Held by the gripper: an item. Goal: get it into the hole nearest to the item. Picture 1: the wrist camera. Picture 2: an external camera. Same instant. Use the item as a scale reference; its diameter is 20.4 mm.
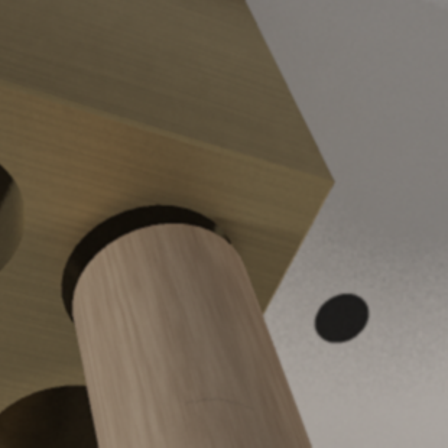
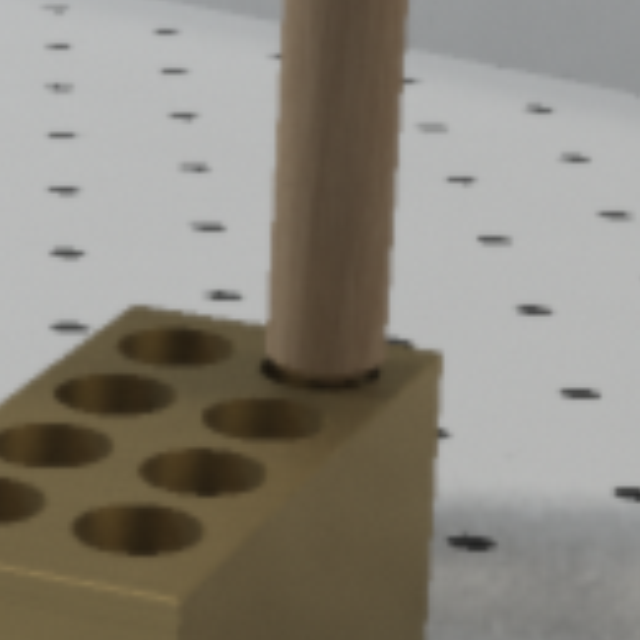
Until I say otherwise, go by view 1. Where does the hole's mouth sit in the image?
(150, 279)
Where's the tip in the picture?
(159, 288)
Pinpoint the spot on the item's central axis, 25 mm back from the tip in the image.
(197, 424)
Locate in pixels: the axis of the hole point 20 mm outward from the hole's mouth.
(178, 383)
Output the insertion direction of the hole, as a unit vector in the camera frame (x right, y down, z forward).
[-0.33, -0.44, 0.84]
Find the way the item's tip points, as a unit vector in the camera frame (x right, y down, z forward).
[-0.34, -0.44, 0.83]
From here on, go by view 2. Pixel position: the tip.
(324, 364)
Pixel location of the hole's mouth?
(319, 370)
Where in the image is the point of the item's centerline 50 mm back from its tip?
(341, 79)
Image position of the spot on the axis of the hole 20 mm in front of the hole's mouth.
(324, 258)
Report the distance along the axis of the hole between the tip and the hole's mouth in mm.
1.3 mm
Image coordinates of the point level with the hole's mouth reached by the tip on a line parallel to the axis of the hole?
(324, 371)
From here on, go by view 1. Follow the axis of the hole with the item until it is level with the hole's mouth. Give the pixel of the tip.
(157, 282)
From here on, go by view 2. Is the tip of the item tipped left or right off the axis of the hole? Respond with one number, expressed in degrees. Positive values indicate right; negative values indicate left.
-1
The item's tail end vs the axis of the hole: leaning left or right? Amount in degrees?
right, 1°
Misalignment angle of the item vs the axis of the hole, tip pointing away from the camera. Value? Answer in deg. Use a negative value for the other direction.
0
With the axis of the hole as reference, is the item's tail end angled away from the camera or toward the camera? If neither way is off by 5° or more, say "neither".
neither
